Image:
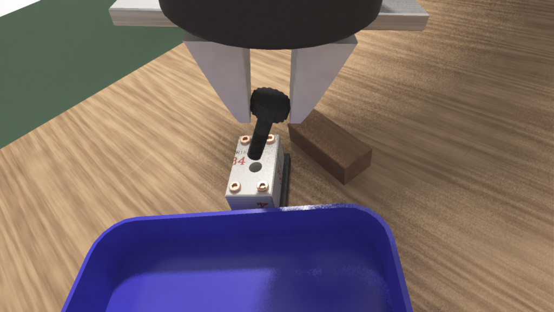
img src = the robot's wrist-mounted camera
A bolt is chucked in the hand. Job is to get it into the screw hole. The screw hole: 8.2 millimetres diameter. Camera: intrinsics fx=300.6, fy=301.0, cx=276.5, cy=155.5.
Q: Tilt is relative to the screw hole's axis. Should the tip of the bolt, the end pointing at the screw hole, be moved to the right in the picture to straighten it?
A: Yes
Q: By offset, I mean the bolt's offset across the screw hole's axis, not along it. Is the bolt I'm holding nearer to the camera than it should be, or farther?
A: It's nearer than it should be.
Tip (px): (254, 155)
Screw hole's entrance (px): (255, 167)
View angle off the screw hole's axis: 41 degrees
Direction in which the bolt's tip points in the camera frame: [-0.28, 0.70, 0.66]
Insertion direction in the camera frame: [0.15, 0.66, 0.74]
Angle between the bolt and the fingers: 15 degrees
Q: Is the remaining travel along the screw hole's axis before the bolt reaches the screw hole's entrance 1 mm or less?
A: No
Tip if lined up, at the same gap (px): (248, 146)
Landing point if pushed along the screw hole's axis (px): (260, 176)
